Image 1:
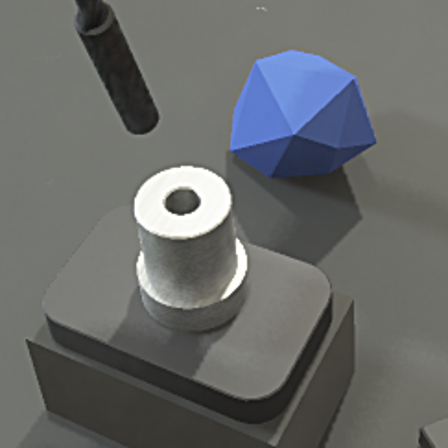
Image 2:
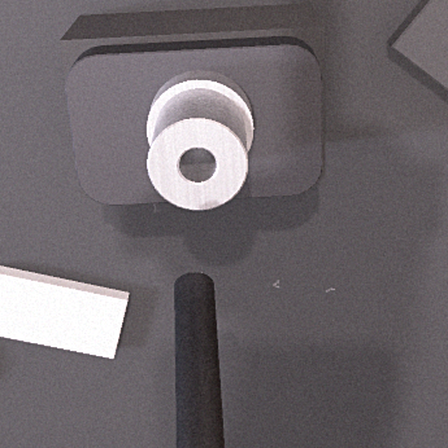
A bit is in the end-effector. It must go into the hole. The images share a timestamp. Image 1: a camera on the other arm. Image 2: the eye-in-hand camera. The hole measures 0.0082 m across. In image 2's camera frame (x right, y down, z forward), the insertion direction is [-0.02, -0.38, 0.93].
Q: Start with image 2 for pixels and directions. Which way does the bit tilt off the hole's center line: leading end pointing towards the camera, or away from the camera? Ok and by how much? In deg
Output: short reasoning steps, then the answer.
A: Leading end at (194, 282)
30 mm back along its center line: (199, 432)
If it were straight, that would be at (187, 391)
The difference has a component of 47.6 px away from the camera
At about 5.3 px/mm, that's 47.6 / 5.3 = 9.0 mm
Its rear end leans asin(9.0 / 30) = 17° that way, so its leading end points towards the camera
So: 17° towards
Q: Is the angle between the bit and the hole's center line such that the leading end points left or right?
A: Left
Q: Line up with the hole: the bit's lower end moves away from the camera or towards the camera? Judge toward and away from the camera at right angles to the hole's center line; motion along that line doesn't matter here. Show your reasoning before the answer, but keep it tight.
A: Image 2: leading end at (194, 282), hole at (197, 166)
Image 1: leading end at (142, 120), hole at (182, 200)
Let g be the gap along the axis, d the offset away from image 2's camera, and s the offset to the right in image 2
s ≈ 0.7 mm
In image 2 it looks 21.4 mm out along the axis: 0.4 g + 0.92 d - 0.01 s = 21.4
In image 1 it looks 16.9 mm out along the axis: 0.69 g - 0.54 d - 0.48 s = 16.9
Solving: g = 32.2 mm, d = 9.3 mm
So: Towards
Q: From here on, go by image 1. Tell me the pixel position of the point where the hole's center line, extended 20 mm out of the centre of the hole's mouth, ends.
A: (173, 135)
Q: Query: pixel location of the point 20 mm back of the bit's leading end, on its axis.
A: (117, 67)
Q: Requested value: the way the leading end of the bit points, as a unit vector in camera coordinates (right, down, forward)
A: [0.22, 0.55, 0.81]
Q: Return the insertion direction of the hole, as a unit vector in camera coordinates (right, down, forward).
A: [0.11, 0.78, 0.62]
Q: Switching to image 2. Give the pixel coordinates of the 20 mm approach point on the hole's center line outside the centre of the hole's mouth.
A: (194, 206)
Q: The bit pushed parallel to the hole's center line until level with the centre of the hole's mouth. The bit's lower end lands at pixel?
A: (198, 205)
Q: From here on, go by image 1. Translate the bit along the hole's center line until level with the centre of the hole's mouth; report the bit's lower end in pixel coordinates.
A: (160, 228)
